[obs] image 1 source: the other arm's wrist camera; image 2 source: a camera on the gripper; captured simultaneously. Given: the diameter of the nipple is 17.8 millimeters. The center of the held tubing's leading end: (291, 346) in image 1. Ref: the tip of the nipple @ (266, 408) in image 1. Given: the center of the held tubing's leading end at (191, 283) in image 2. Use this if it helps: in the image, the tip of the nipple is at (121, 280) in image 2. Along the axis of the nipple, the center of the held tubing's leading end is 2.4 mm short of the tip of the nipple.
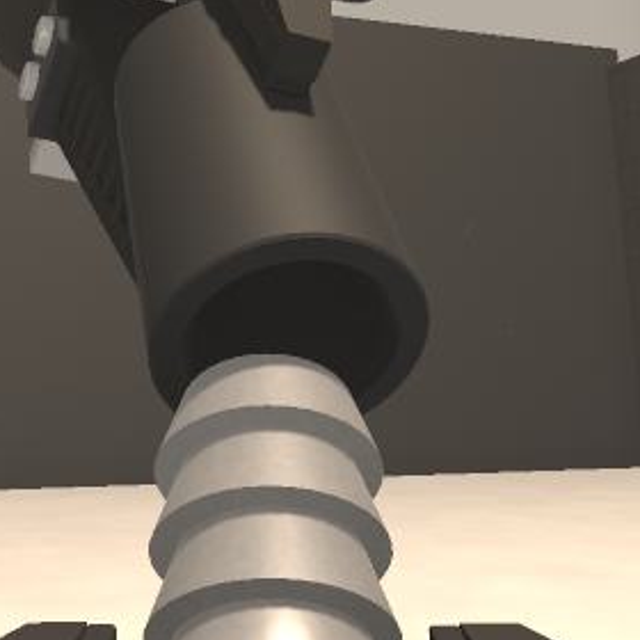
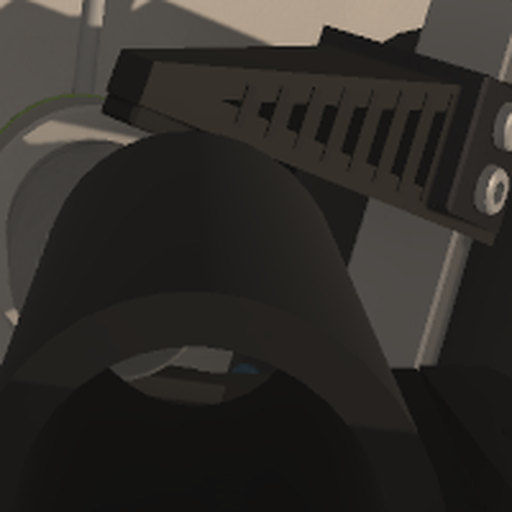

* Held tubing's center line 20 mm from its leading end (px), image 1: (248, 196)
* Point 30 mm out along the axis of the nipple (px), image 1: (261, 164)
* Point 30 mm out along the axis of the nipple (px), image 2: (176, 379)
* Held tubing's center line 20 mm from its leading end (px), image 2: (194, 385)
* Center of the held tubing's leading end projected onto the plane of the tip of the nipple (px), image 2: (186, 277)
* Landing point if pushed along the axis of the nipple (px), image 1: (292, 370)
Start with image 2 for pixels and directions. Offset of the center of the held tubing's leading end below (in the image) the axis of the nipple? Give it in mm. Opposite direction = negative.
0
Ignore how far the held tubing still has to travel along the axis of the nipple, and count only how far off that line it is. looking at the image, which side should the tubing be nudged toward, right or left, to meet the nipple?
left
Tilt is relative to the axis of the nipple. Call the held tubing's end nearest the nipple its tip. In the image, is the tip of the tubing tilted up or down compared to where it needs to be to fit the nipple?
up
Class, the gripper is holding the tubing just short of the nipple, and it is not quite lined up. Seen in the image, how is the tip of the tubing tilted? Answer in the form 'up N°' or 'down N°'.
up 7°
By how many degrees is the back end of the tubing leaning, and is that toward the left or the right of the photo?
8°, toward the left.
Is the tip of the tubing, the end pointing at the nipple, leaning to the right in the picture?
Yes
